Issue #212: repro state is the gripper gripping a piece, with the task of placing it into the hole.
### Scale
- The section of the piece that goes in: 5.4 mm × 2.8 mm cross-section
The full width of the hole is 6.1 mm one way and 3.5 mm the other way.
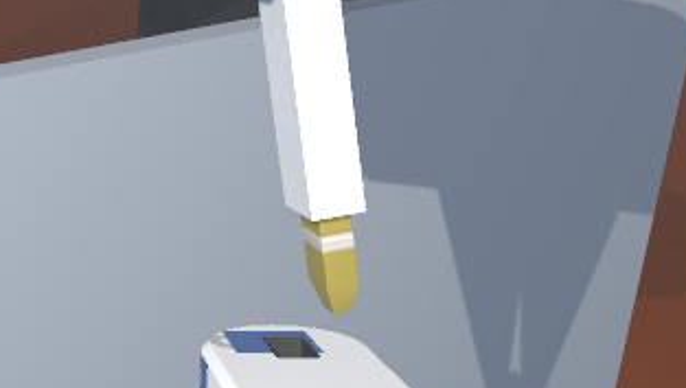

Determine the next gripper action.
Tilt the piece's rear end 10° right and 3° farther from the camera, pivoting on its tip. Roll it 3° clockwise, as seen from its rear end. Shift the piece 3.6 mm left and 9.4 mm closer to the camera. Then slide it straight in.

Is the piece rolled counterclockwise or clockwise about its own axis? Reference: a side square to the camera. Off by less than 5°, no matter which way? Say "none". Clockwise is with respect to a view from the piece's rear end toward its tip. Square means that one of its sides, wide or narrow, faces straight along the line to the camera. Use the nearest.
Counterclockwise

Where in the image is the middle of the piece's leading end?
[336, 308]

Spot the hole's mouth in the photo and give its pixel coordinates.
[290, 346]

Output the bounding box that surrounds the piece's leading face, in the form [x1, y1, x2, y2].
[323, 302, 351, 314]

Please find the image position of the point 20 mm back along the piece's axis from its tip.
[308, 80]

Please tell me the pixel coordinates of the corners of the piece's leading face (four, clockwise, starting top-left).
[323, 305], [339, 302], [351, 311], [333, 314]

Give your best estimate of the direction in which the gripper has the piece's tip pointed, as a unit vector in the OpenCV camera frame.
[0.16, 0.97, 0.18]

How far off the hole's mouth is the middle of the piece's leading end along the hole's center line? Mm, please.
1.0 mm
